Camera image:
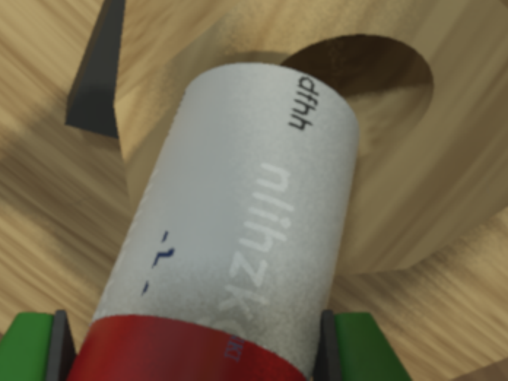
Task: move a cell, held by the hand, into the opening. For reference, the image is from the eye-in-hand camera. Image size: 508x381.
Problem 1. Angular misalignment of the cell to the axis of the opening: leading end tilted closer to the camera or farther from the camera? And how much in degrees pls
Closer, 2°

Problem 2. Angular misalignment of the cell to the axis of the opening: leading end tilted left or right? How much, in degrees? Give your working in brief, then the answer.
Leading end at [269, 124]
30 mm back along its center line: [227, 265]
If it were straight, that would be at [282, 261]
The difference has a component of 56.1 px left
At about 6.45 px/mm, that's 56.1 / 6.45 = 8.7 mm
Its tail end leans asin(8.7 / 30) = 17° that way, so its leading end points right
=> Right, 17°
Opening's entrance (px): [347, 101]
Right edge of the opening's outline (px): [434, 85]
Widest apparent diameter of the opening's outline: 178 px
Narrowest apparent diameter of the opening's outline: 122 px
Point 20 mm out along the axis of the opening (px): [364, 183]
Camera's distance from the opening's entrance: 15.0 cm
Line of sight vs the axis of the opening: 46°
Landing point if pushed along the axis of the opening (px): [267, 106]
